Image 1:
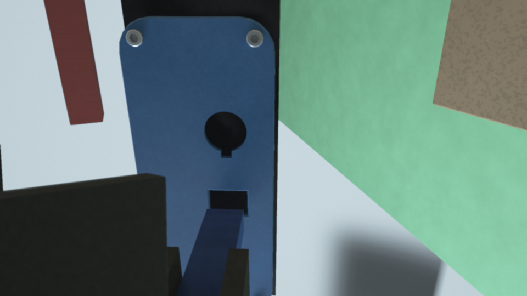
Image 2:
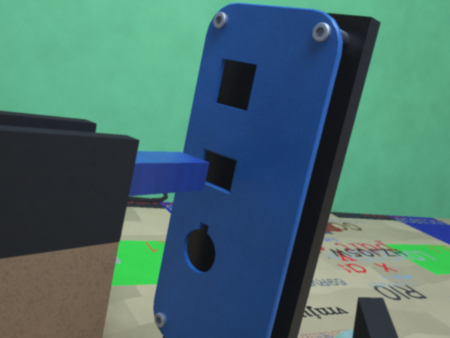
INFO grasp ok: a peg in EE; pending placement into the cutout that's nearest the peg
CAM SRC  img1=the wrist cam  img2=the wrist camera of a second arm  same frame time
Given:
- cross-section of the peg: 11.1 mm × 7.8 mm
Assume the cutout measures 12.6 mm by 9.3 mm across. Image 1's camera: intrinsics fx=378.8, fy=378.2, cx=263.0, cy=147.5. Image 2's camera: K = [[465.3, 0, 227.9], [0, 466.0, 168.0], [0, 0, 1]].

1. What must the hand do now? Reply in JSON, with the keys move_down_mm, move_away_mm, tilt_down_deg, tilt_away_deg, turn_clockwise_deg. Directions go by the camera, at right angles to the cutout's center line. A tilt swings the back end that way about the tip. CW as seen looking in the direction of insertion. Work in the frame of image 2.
{"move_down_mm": 0.1, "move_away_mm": -0.4, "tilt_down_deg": 0, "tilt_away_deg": 0, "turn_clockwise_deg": 0}
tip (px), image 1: x=225, y=220
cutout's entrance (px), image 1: x=228, y=203
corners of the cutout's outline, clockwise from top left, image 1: x=208, y=190, x=247, y=191, x=247, y=215, x=210, y=214
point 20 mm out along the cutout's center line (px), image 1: x=219, y=241
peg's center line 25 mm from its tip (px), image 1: x=210, y=277
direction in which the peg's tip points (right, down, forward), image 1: [0.05, -0.39, 0.92]
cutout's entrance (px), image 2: x=215, y=170
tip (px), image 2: x=191, y=170
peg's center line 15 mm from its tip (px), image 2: x=150, y=171
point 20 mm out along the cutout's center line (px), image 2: x=165, y=171
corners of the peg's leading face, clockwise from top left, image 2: x=180, y=151, x=209, y=162, x=203, y=190, x=175, y=178
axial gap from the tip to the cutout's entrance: 1.0 cm
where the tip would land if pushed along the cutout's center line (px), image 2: x=214, y=170
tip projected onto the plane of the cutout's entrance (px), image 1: x=229, y=203
